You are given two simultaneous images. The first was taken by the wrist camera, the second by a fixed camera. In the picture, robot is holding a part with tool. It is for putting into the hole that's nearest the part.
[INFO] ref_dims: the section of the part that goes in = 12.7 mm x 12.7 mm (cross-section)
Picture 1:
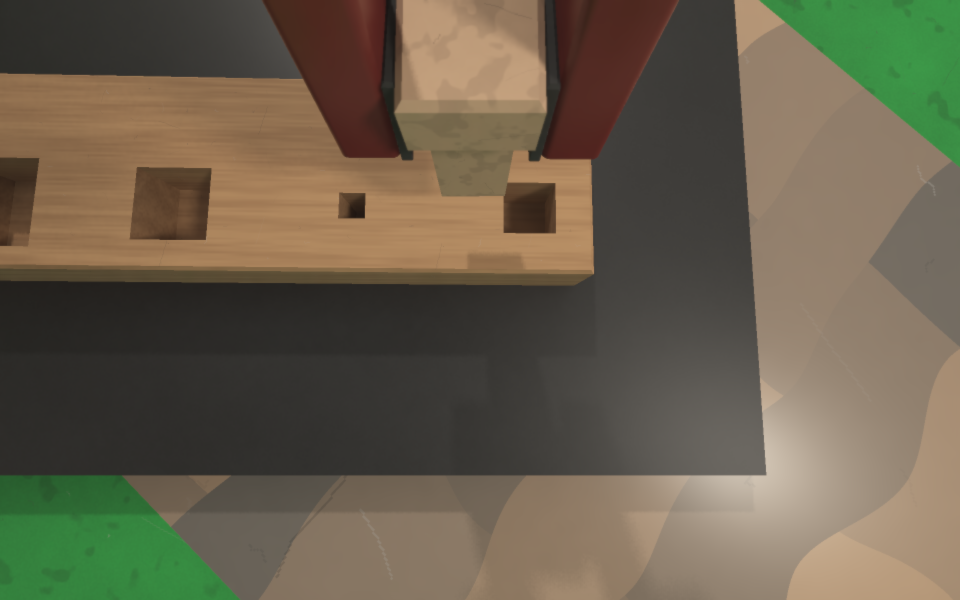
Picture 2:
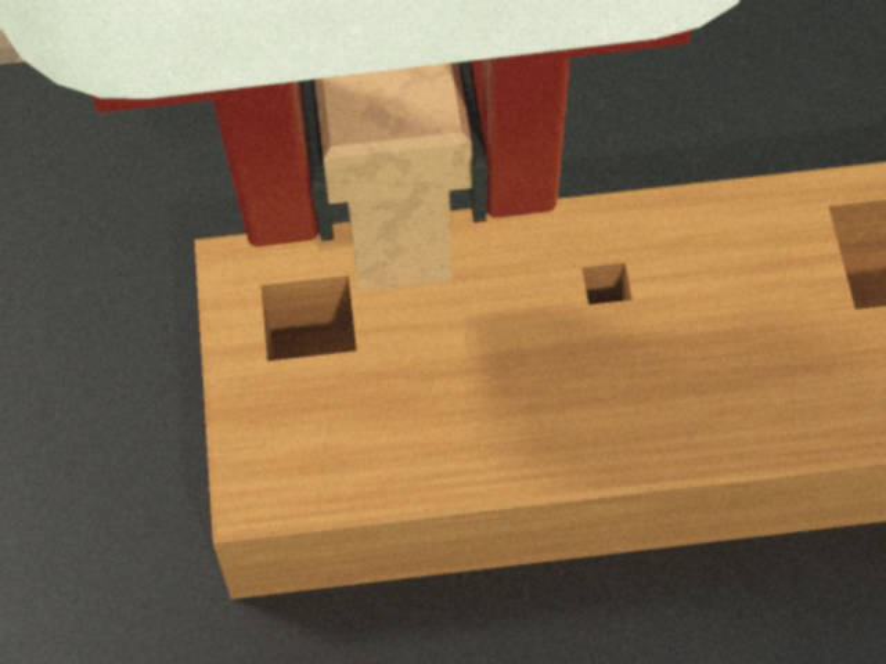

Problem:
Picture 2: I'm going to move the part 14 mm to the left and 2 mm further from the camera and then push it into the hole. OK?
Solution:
Yes. It's already straight, so go ahead.
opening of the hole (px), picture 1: [529, 207]
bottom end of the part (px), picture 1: [473, 165]
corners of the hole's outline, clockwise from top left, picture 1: [503, 182], [555, 182], [556, 233], [503, 233]
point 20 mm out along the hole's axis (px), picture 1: [543, 174]
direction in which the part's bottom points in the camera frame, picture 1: [-0.01, 0.10, 1.00]
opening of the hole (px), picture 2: [308, 317]
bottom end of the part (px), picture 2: [399, 247]
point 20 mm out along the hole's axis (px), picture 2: [295, 243]
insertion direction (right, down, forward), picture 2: [0.03, 0.50, 0.86]
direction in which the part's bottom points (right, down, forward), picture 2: [0.02, 0.51, 0.86]
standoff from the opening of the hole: 19 mm
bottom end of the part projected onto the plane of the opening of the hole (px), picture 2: [406, 318]
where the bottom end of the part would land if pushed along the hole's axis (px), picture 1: [472, 199]
